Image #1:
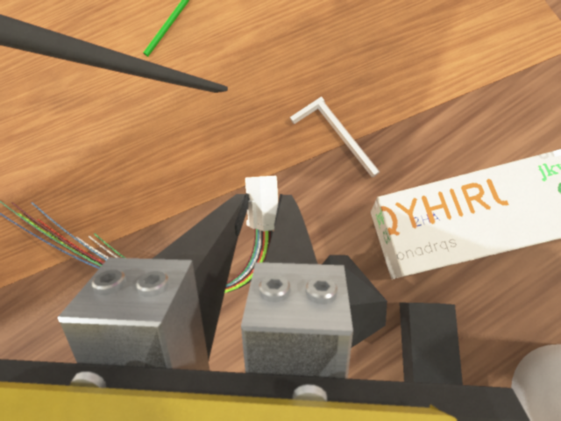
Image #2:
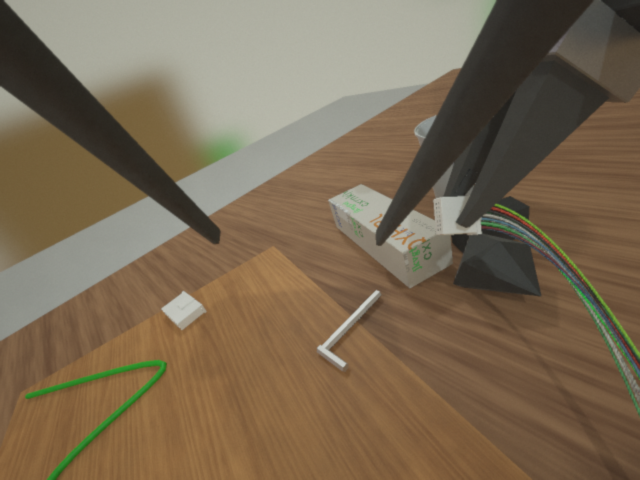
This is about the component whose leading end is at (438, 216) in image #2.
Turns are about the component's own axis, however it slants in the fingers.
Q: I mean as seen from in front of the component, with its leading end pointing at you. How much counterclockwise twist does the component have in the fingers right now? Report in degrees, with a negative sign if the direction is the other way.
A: 28
